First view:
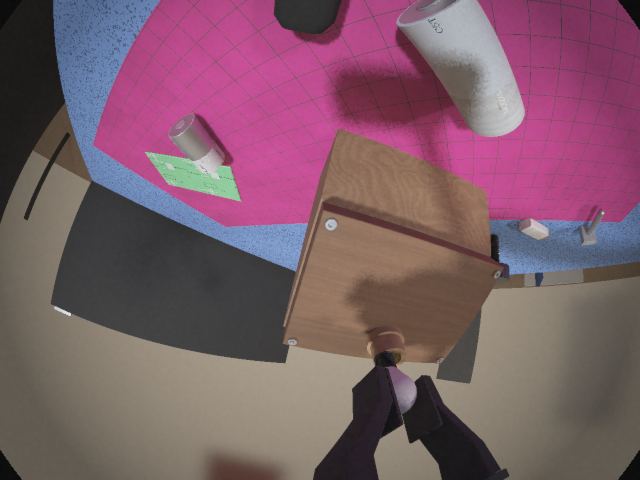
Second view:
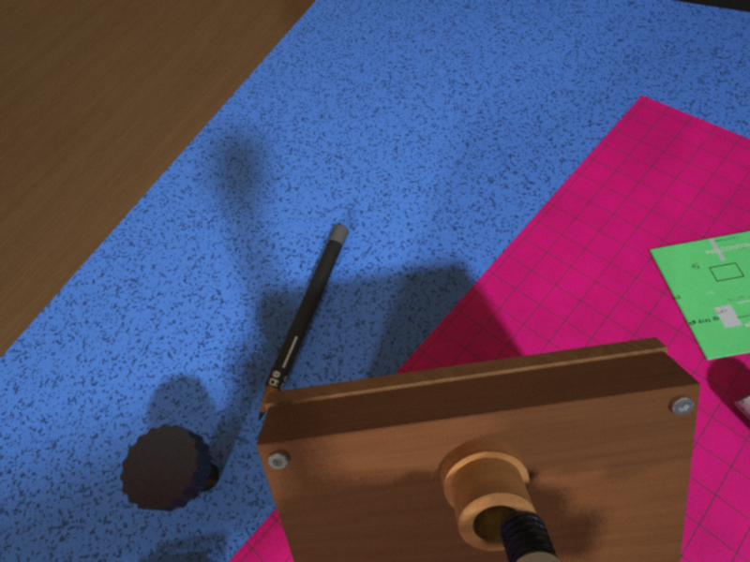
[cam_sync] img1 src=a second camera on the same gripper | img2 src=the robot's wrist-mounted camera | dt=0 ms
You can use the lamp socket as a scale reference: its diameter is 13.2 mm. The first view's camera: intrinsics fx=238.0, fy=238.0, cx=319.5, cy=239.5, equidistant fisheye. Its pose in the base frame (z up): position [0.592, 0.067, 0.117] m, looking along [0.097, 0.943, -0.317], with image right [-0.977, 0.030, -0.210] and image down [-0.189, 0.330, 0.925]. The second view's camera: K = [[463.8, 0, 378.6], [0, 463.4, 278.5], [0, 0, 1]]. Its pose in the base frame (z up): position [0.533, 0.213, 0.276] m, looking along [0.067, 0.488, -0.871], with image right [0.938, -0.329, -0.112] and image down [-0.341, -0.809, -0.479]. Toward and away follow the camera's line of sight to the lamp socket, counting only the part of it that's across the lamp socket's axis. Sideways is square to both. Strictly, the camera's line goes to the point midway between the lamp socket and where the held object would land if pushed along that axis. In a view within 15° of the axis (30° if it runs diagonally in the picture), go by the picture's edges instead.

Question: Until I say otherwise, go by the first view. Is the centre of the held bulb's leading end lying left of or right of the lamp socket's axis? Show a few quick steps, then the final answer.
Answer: Leading end at [383, 357], lamp socket at [390, 360]
Gap along the axis ≈ 0.1 mm
Pushed straight in, it lands at [383, 357]
Its miss has a component of 6.4 px left
Scale that way ≈ 1.69 px/mm
Offset = 6.4 / 1.69 = 3.8 mm
So: Left
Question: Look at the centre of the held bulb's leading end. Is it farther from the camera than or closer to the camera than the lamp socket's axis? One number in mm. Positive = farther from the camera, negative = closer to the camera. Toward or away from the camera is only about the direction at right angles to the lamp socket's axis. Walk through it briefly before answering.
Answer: The first view: leading end at [383, 357], lamp socket at [390, 360]
The second view: leading end at [521, 526], lamp socket at [497, 524]
Let g be the gap along the axis, d the offset away from the first view's camera, and s the offset to the right in the first view
s ≈ -3.8 mm
In the first view it looks -3.0 mm out along the axis: 0.8 g + 0.6 d + 0.01 s = -3.0
In the second view it looks 1.9 mm out along the axis: 0.78 g - 0.55 d + 0.3 s = 1.9
Solving: g = 0.2 mm, d = -5.2 mm
So: -5.2
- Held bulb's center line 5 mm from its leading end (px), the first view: [385, 363]
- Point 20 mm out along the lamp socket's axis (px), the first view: [398, 386]
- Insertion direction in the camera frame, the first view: [-0.01, -0.37, 0.93]
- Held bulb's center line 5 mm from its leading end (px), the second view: [527, 543]
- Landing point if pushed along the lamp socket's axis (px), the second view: [521, 526]
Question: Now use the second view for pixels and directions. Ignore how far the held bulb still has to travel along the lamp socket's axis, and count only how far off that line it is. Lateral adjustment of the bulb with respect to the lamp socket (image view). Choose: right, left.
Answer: Left
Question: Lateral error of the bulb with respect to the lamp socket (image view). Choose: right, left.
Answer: Right
